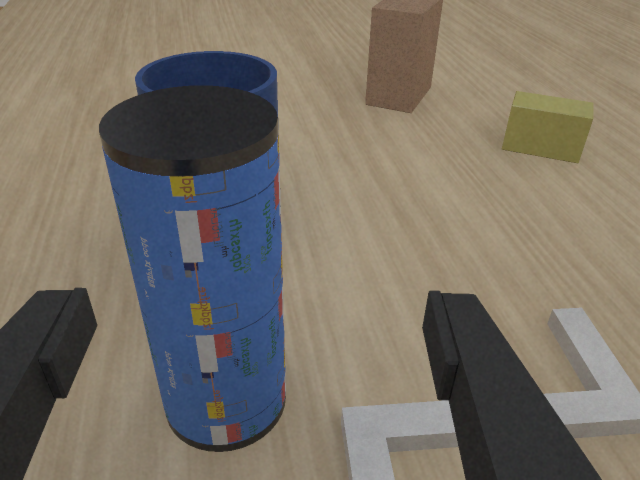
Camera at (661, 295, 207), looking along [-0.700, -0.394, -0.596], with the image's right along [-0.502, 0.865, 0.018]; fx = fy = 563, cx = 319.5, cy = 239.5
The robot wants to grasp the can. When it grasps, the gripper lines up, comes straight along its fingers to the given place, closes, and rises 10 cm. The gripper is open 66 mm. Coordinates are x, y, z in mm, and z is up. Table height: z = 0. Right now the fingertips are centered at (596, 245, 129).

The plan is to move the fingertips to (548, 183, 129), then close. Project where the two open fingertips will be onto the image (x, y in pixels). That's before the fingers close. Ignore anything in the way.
(71, 140) and (290, 143)

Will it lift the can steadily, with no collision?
Yes.

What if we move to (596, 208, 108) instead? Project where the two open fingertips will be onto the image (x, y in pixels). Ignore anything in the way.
(4, 312) and (272, 314)

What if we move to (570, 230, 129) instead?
(131, 220) and (405, 223)

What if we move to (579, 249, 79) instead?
(194, 411) and (439, 412)

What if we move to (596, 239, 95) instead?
(106, 400) and (383, 402)
